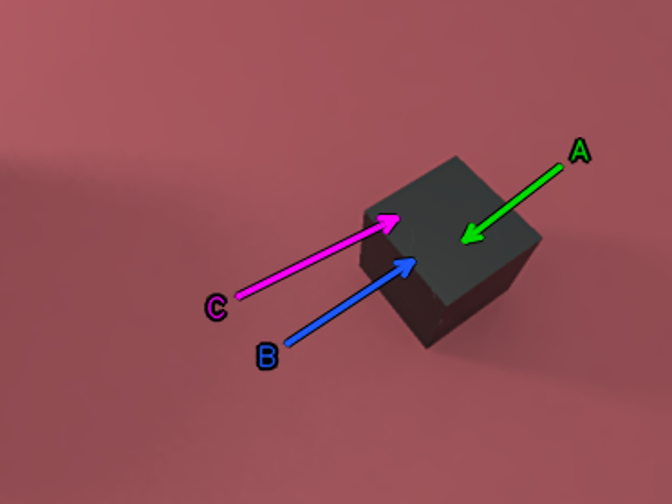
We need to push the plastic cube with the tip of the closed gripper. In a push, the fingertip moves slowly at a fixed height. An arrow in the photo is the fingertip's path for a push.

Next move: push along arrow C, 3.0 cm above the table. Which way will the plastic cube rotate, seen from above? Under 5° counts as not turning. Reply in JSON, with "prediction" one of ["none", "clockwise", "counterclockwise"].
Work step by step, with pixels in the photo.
The push goes from (238, 296) to (395, 218).
In the photo, it goes mostly right.
The center of mass is at (441, 253). Projected to the push's height, it's at (448, 234).
The push's line passes above the center of mass.
Pushing right, above the center of mass, turns it clockwise.
Answer: {"prediction": "clockwise"}
